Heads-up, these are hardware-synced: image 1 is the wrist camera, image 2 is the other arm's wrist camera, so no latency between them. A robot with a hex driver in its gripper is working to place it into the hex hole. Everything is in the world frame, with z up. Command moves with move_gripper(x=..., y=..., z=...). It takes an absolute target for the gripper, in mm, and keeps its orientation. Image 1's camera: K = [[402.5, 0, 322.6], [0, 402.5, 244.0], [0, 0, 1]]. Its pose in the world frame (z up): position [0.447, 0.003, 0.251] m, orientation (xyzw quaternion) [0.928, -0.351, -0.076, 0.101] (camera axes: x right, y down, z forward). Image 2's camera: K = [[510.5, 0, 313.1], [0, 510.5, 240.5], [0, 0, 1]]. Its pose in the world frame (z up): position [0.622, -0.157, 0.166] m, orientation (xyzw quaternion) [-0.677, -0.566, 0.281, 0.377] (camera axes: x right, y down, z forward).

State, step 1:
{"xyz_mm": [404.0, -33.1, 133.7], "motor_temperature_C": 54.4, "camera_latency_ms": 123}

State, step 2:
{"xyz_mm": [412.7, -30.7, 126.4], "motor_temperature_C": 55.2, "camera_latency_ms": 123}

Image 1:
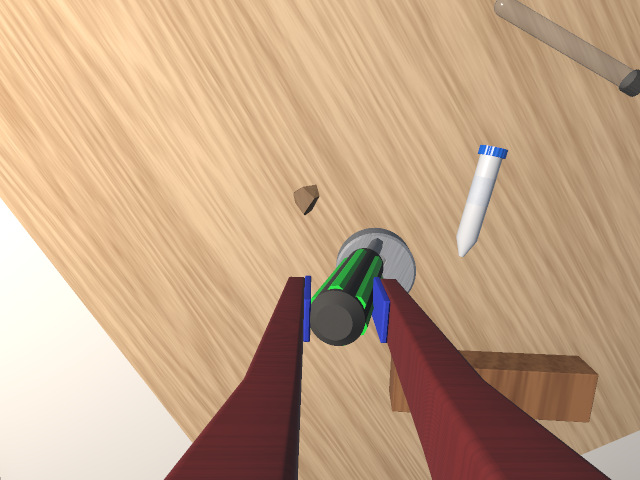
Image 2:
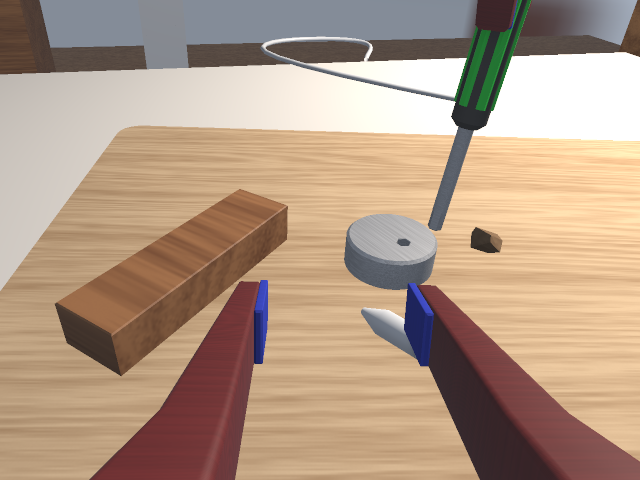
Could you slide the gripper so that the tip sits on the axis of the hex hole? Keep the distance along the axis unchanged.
move_gripper(x=405.6, y=-42.8, z=126.4)
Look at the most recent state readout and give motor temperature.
55.2 C
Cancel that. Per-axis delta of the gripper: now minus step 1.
[8.7, 2.4, -7.3]
